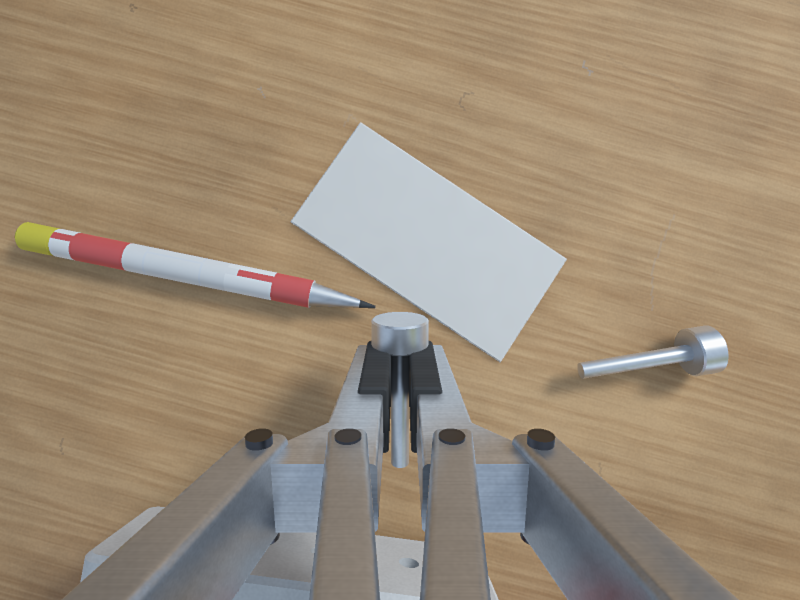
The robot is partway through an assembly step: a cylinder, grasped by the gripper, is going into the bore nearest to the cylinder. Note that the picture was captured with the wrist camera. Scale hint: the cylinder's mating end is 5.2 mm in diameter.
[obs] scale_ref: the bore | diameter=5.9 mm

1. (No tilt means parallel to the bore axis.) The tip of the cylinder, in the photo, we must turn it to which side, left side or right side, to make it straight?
left
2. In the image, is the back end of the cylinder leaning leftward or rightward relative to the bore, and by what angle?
Leftward, 6.5°
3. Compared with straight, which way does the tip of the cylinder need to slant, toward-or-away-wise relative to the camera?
Toward the camera
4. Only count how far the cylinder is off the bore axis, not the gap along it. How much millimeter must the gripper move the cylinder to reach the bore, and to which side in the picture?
6.5 mm to the right
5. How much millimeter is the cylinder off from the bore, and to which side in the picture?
6.5 mm to the left
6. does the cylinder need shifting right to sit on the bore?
yes
